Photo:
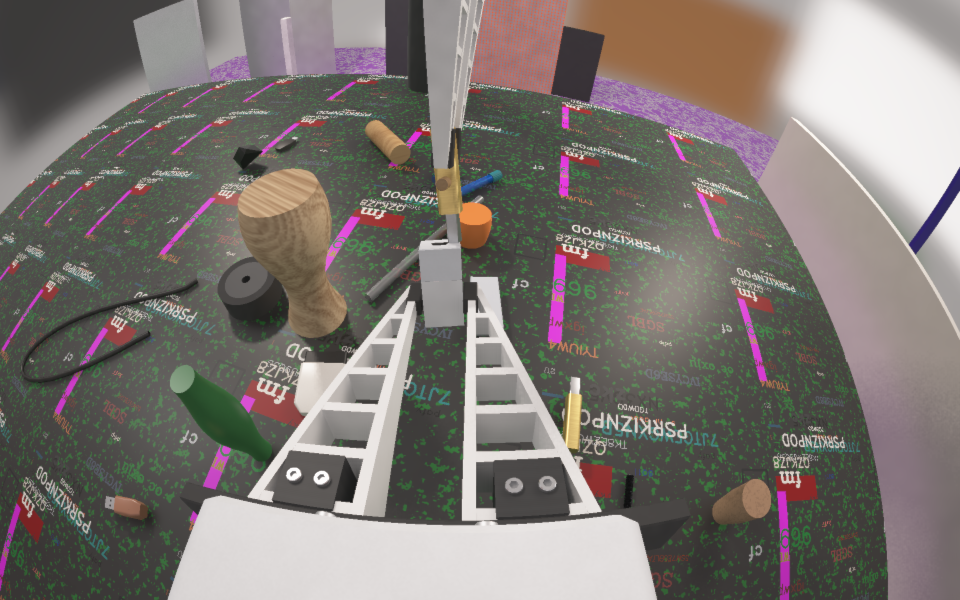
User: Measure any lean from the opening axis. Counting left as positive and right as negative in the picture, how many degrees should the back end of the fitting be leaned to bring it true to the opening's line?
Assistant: -3°
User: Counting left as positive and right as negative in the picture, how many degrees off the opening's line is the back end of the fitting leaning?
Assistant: 3°
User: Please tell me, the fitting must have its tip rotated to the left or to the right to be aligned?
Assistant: To the left.
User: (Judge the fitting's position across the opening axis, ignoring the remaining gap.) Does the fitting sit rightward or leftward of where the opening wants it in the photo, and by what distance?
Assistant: Rightward, 6 mm
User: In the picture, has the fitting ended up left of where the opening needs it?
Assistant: No
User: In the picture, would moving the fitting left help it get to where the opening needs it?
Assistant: Yes
